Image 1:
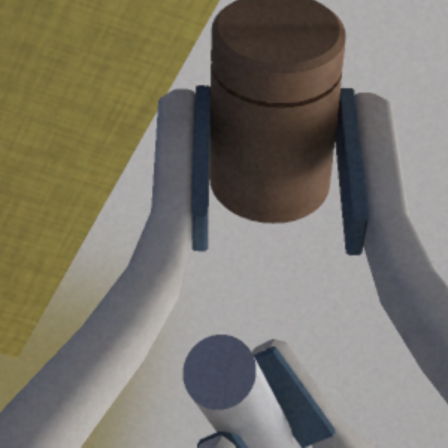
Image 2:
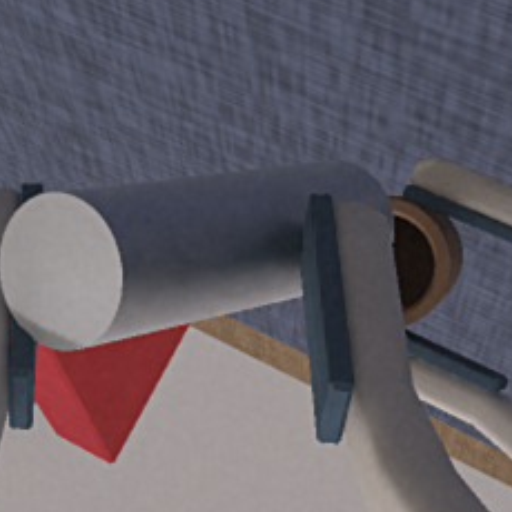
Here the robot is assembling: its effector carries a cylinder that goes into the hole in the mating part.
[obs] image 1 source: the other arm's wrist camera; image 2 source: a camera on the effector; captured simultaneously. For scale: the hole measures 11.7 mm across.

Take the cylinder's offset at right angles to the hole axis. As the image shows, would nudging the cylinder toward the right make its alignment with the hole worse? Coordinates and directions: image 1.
No
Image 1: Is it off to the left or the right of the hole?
left
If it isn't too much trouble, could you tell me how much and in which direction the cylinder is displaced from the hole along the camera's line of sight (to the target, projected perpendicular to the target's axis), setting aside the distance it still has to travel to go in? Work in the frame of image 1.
2 mm away from the camera
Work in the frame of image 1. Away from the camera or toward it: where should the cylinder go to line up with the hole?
Toward it
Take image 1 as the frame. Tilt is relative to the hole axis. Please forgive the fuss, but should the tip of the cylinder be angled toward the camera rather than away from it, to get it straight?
No
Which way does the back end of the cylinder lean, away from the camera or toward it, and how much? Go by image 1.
Away from the camera, 19 degrees.
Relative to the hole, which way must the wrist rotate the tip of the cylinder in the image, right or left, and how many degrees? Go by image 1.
Right, 11 degrees
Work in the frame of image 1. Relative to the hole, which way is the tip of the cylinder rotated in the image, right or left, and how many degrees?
Left, 11 degrees
